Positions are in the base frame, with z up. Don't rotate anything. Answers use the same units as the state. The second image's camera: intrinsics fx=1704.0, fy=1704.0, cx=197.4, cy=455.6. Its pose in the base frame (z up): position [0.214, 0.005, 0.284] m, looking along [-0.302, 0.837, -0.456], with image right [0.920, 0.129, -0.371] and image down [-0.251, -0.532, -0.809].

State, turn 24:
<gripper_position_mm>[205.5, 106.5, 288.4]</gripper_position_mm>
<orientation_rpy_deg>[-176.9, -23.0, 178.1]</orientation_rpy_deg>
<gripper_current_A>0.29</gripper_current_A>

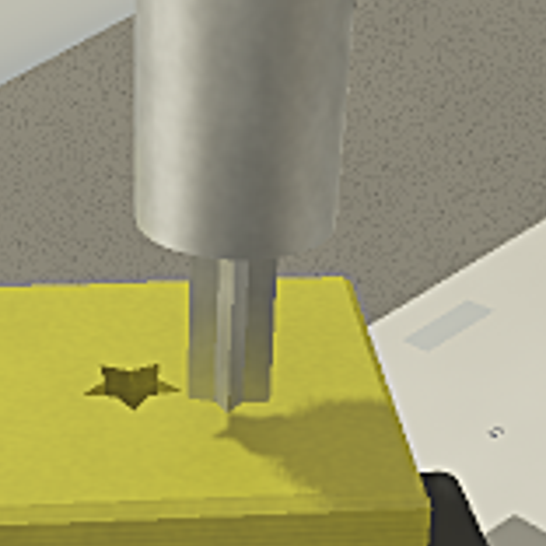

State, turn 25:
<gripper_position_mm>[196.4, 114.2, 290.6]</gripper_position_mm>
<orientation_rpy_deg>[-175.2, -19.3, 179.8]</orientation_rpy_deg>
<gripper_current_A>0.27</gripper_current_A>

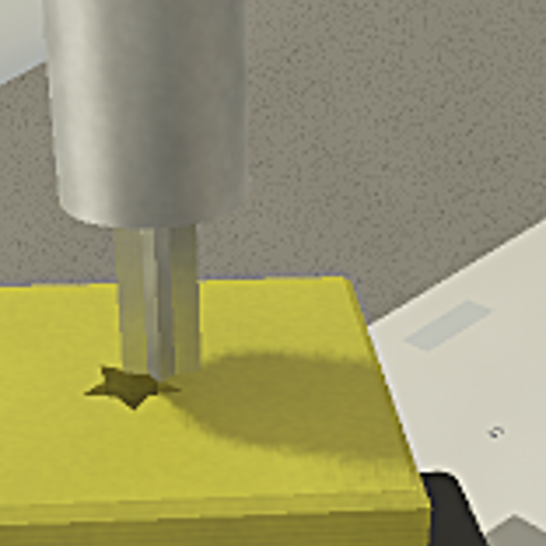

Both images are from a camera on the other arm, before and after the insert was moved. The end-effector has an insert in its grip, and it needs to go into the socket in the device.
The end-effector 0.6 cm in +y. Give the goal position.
[196.4, 120.2, 290.6]

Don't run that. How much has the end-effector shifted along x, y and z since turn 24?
[-9.1, 7.7, 2.2]

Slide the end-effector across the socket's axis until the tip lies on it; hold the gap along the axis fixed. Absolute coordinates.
[194.4, 113.8, 291.4]
